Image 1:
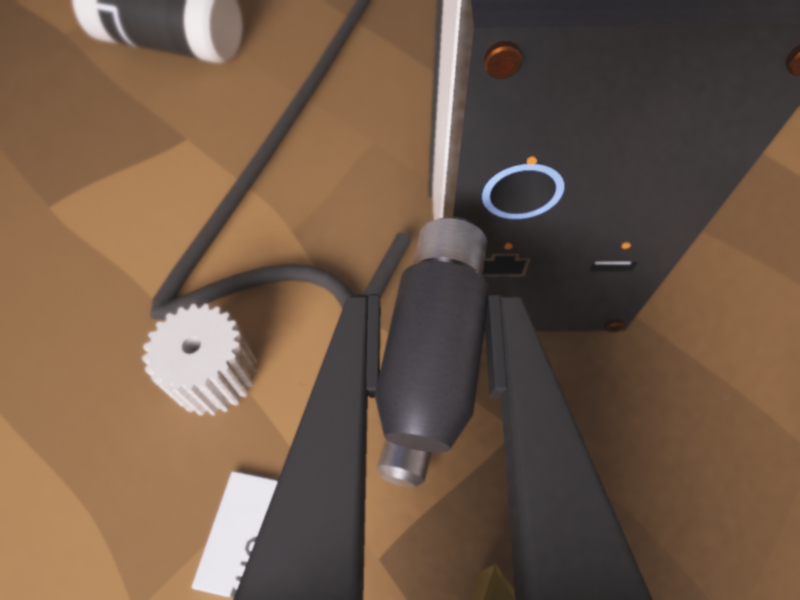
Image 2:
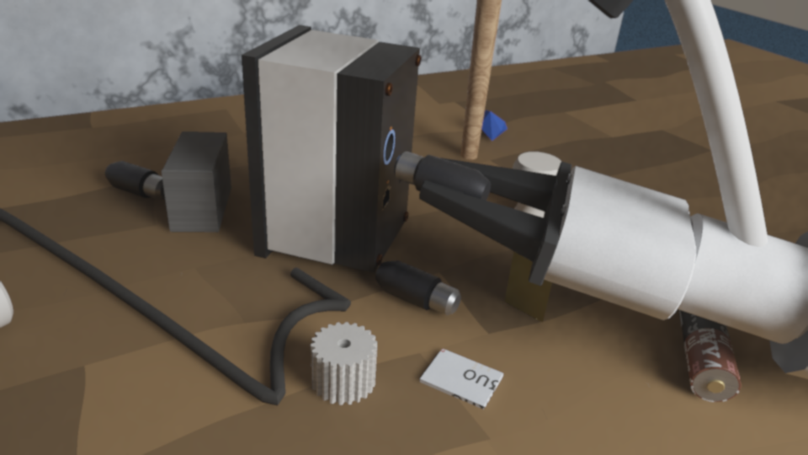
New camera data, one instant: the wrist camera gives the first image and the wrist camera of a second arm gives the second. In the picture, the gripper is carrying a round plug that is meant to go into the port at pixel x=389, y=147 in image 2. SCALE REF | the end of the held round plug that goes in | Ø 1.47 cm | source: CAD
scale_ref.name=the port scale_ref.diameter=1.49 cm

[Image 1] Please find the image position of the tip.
(454, 231)
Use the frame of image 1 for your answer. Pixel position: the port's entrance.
(522, 193)
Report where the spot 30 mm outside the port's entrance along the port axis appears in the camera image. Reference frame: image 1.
(539, 308)
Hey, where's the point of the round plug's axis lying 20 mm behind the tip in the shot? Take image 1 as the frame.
(440, 311)
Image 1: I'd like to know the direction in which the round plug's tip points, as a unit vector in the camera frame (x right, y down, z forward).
[0.19, -0.87, 0.45]
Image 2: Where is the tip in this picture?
(398, 164)
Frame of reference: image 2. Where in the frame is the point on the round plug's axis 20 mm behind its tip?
(434, 176)
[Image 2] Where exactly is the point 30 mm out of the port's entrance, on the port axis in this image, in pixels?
(445, 157)
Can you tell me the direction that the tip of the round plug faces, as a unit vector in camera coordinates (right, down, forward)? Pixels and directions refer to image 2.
[-0.88, -0.33, 0.35]
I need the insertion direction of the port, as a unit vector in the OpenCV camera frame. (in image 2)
[-0.95, -0.21, 0.22]
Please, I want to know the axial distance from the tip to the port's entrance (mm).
10
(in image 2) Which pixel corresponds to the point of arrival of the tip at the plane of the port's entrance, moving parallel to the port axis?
(379, 160)
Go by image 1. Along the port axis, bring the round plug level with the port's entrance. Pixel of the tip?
(452, 195)
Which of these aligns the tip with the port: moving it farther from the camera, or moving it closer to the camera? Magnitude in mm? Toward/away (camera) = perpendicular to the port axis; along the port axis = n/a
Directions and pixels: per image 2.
14 mm farther
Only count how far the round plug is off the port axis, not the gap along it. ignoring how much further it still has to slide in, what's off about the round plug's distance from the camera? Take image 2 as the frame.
it's too close
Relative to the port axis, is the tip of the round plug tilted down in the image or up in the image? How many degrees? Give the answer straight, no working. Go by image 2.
7° up
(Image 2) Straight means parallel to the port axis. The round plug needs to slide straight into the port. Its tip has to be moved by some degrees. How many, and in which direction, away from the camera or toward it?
9 degrees, toward the camera.
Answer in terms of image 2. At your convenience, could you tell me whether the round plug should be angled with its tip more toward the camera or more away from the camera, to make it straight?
Toward
